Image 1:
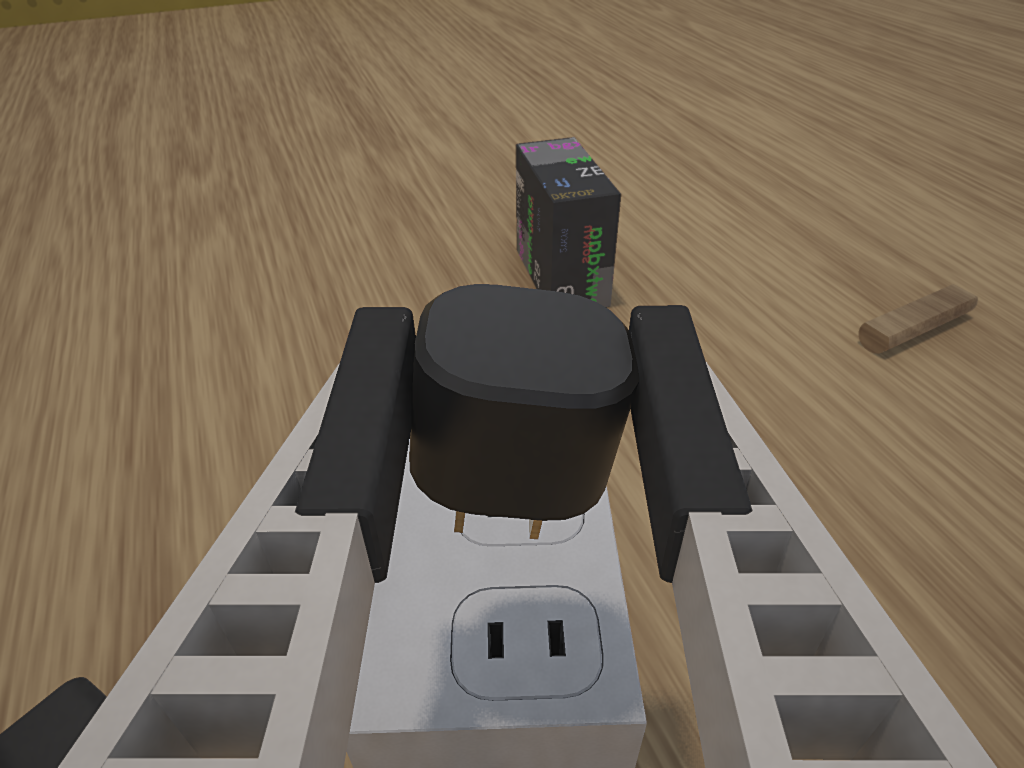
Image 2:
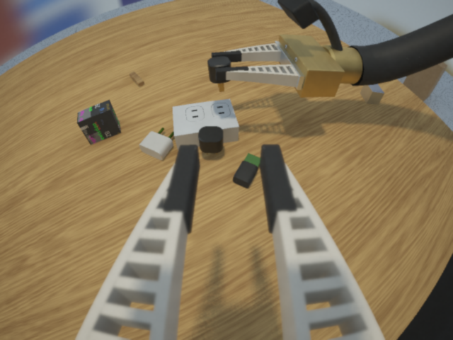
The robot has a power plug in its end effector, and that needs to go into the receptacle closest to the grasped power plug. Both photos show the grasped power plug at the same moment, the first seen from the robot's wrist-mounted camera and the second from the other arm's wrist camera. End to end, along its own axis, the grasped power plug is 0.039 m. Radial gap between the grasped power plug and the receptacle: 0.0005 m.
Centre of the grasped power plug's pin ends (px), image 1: (496,522)
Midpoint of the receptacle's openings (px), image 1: (526,639)
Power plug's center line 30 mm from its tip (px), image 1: (520,387)
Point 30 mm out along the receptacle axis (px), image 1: (526,554)
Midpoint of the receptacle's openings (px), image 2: (220,110)
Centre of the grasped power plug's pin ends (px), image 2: (221,89)
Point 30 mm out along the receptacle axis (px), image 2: (220,93)
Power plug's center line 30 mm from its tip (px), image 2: (219,67)
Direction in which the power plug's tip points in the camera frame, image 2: [0.06, 0.66, 0.75]
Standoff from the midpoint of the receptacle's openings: 39.8 mm
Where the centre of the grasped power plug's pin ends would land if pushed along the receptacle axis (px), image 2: (221,112)
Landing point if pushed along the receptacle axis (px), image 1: (501,640)

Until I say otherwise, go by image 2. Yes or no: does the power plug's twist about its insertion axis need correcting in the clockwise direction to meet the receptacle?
No

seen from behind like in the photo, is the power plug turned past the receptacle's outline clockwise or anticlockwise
clockwise

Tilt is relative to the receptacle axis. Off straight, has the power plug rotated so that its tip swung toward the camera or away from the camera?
Toward the camera

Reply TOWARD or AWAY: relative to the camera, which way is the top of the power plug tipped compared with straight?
AWAY

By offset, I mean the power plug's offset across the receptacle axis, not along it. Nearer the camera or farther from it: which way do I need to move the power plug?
Farther from it.

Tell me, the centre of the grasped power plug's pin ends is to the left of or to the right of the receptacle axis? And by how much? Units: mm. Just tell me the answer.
Right, 1.1 mm

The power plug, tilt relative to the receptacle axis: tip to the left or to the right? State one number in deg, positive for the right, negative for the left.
4

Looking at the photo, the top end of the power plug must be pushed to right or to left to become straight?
right

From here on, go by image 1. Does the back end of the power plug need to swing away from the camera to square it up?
No
